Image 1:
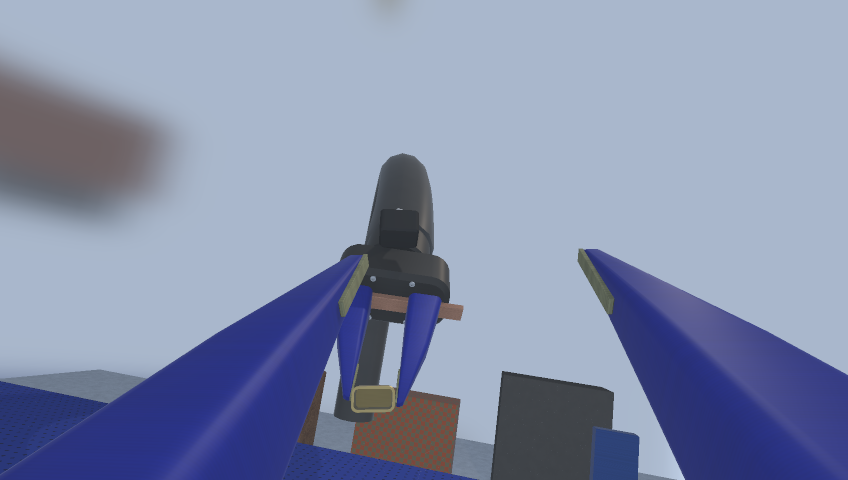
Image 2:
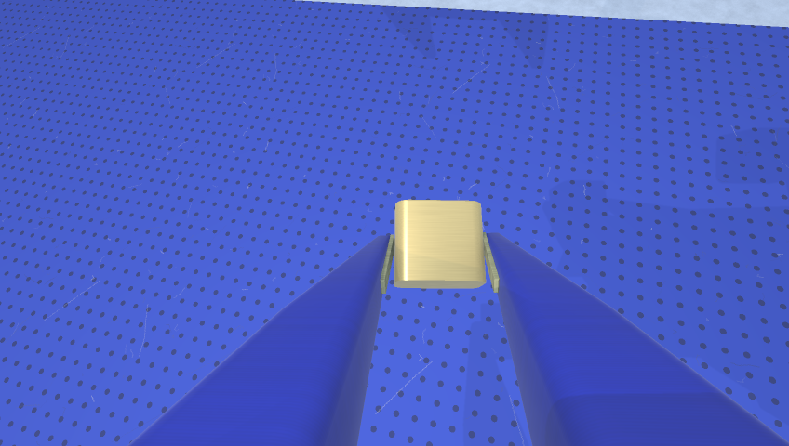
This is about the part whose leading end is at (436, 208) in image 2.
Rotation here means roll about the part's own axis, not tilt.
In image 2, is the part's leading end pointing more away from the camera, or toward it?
away
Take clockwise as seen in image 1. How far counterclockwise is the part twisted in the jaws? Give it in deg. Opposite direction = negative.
8
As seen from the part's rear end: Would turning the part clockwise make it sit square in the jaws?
no
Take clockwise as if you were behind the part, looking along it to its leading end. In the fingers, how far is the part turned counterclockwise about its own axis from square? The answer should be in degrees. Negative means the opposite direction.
-8
